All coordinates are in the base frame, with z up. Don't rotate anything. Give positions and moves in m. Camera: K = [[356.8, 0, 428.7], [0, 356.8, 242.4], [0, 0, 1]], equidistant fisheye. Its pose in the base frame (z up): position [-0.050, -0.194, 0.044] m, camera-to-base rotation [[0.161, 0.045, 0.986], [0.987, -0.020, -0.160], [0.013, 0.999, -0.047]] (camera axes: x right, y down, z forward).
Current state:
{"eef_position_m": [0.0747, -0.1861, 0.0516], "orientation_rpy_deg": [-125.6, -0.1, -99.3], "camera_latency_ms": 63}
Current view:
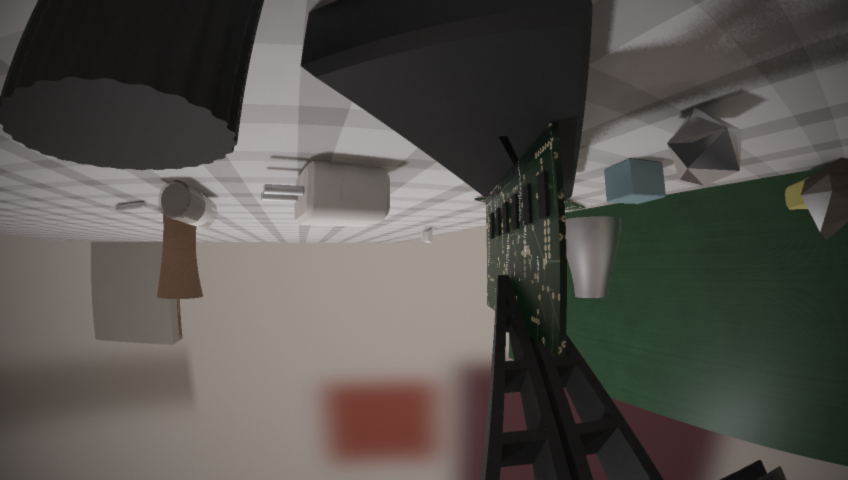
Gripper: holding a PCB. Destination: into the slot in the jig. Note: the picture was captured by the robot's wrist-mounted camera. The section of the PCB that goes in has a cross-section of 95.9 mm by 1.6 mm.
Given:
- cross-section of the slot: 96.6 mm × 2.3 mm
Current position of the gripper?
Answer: [0.0747, -0.1861, 0.0516]
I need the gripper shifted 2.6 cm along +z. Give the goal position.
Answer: [0.0747, -0.1861, 0.0776]
